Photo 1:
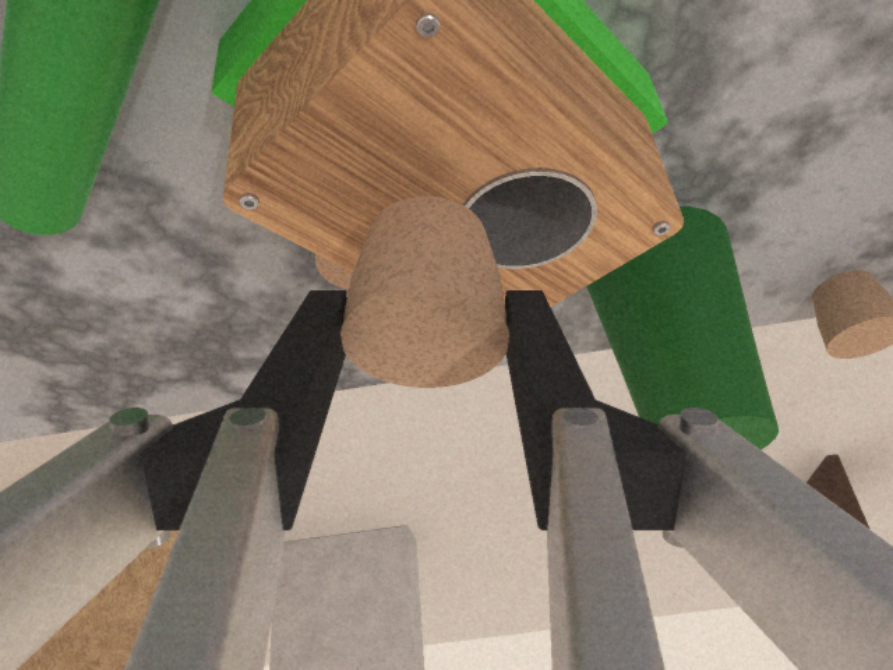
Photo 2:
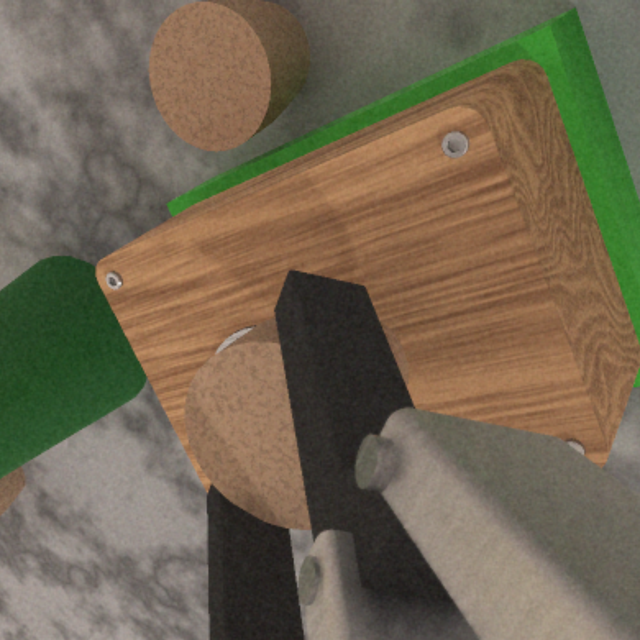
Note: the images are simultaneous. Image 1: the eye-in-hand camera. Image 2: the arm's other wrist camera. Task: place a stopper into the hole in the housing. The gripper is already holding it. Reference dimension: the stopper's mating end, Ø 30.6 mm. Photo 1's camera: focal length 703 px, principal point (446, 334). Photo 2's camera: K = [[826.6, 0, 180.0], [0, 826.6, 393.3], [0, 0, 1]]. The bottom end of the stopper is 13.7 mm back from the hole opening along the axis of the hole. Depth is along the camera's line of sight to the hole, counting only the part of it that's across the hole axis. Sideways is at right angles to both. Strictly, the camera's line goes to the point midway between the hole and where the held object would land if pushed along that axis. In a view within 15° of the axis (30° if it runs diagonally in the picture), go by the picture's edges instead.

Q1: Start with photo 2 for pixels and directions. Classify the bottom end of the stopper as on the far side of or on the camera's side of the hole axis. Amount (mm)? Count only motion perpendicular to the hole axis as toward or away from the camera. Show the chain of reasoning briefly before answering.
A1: Photo 2: leading end at (337, 367), hole at (278, 399)
Photo 1: leading end at (427, 240), hole at (526, 224)
Let g be the gap along the axis, d the offset away from photo 2's camera, and s the offset to the right in photo 2
s ≈ 4.1 mm
In photo 2 it looks -11.4 mm out along the axis: 0.66 g + 0.75 d - 0.01 s = -11.4
In photo 1 it looks -21.4 mm across the axis (right is positive): 0.86 d + 0.51 s = -21.4
Solving: g = 13.8 mm, d = -27.3 mm
Final answer: camera's side, 27.3 mm

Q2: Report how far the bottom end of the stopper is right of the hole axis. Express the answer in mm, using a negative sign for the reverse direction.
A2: 4.1

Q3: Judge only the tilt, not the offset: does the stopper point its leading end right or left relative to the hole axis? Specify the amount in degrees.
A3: left, 1 deg

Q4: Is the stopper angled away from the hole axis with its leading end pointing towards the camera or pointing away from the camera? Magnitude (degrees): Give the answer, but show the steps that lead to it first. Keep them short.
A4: Leading end at (337, 367)
20 mm back along its center line: (295, 418)
If it were straight, that would be at (286, 423)
The difference has a component of 9.1 px towards the camera
At about 4.66 px/mm, that's 9.1 / 4.66 = 2.0 mm
Its tail end leans asin(2.0 / 20) = 6° that way, so its leading end points away from the camera
Final answer: away, 6 deg
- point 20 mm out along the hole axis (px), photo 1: (540, 289)
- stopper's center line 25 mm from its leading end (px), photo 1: (425, 333)
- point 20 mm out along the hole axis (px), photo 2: (231, 448)
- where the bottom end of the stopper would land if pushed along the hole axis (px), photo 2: (367, 334)
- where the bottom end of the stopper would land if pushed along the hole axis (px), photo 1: (423, 194)
